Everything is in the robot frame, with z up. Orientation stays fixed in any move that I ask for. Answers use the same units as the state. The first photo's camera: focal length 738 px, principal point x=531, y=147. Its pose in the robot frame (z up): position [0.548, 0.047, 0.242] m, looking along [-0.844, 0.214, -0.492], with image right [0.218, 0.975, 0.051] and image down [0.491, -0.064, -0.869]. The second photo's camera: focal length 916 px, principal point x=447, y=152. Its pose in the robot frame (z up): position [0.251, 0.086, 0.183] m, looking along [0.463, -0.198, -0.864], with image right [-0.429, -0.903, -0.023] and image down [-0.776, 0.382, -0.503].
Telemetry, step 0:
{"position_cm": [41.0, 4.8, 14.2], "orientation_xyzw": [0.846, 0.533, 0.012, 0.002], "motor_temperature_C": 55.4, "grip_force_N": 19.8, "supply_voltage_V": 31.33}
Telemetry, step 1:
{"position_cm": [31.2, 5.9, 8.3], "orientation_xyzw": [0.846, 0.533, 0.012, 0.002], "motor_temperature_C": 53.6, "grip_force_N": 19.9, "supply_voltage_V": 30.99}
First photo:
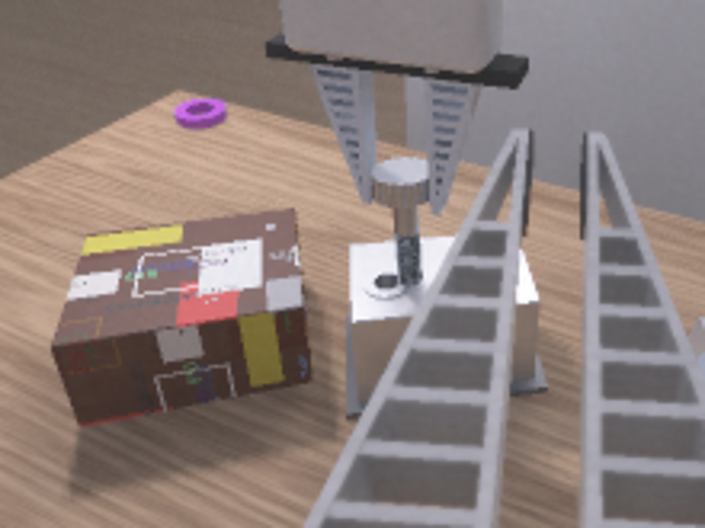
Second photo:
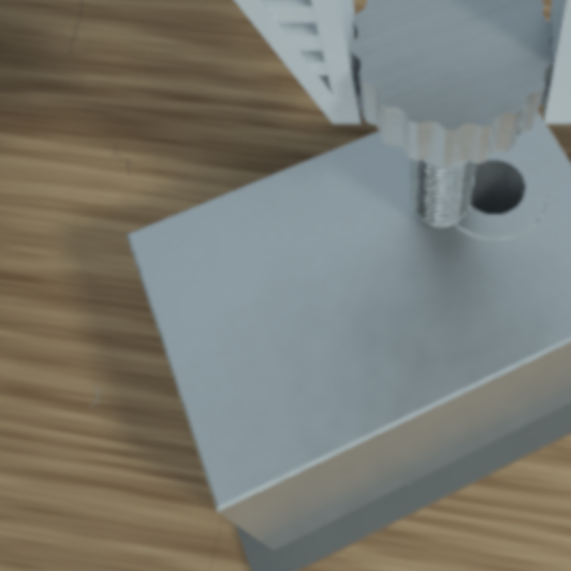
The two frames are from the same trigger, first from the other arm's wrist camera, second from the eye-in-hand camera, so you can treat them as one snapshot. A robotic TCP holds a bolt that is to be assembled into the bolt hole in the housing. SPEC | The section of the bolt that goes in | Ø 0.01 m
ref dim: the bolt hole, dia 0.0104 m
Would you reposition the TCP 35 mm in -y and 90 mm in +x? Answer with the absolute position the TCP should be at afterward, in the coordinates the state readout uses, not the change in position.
[40.2, 2.4, 8.3]
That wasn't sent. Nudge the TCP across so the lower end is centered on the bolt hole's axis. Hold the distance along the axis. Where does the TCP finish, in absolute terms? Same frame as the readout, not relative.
[31.1, 5.0, 8.3]
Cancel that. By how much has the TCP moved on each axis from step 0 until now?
[-9.8, 1.1, -5.9]
